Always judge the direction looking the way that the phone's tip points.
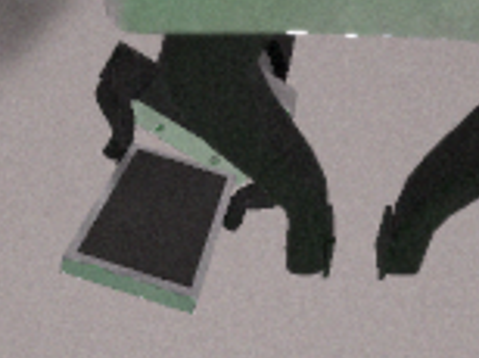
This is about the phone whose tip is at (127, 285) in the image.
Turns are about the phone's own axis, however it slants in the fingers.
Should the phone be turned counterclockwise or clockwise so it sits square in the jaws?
Counterclockwise
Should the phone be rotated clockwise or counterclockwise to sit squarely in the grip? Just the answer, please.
Counterclockwise
